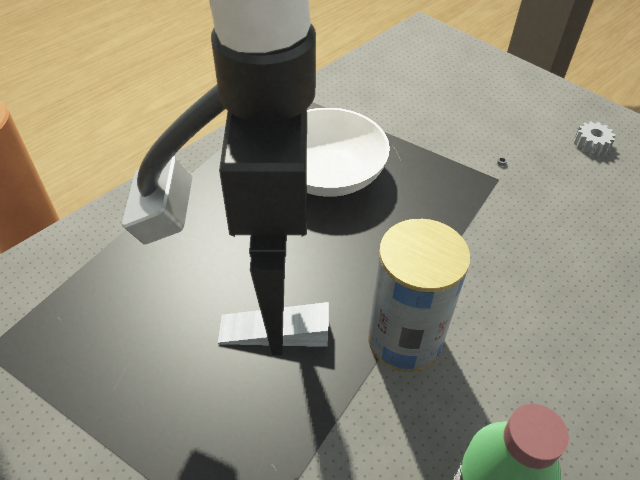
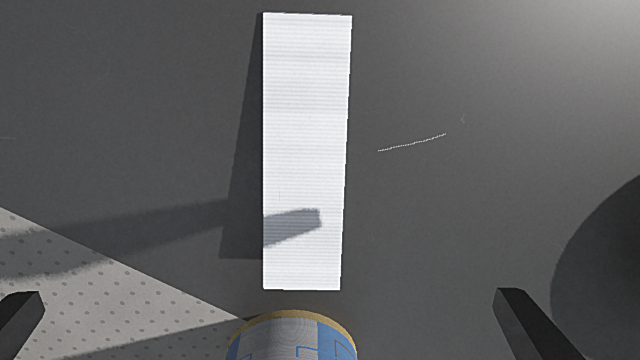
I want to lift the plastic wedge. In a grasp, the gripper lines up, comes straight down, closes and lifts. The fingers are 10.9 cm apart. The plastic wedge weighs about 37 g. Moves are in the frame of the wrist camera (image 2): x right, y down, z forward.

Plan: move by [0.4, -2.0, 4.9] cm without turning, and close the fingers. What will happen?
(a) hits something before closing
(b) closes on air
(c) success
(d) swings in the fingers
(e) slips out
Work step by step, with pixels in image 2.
Open fingertips: [143, 203] and [450, 202]
Their height above the table: 2.1 cm
Way in: clear.
Between the pads: nothing. They close 0.2 cm short of it.
Answer: b

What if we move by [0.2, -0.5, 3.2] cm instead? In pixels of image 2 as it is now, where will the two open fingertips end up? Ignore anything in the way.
[112, 256] and [458, 254]

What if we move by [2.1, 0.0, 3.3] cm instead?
[176, 271] and [517, 269]

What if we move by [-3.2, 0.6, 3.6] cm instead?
[13, 287] and [350, 284]
